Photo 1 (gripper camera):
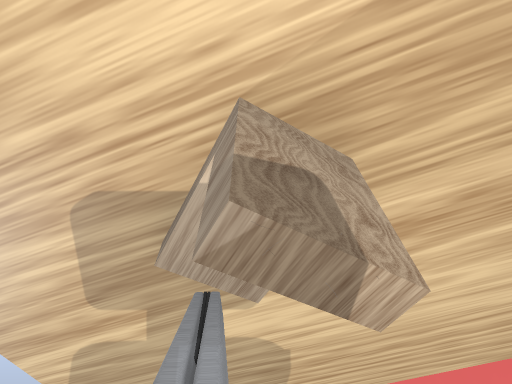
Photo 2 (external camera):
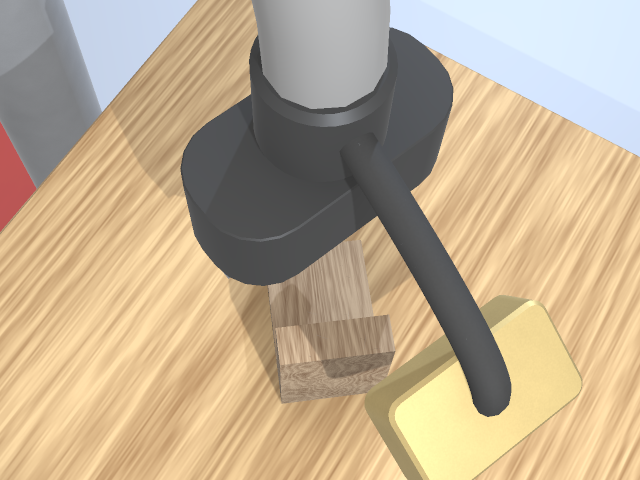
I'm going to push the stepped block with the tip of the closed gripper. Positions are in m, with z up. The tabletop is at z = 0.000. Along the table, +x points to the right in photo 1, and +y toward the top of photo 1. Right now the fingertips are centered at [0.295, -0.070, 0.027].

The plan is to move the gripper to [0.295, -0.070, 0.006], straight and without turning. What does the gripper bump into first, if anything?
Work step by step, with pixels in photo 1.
Path of the gripper's tip: [209, 303] to [214, 265]
Height above the table: 0.027 m to 0.006 m
After 0.013 m, a finger hits the stepped block at [214, 287].
Answer: The stepped block
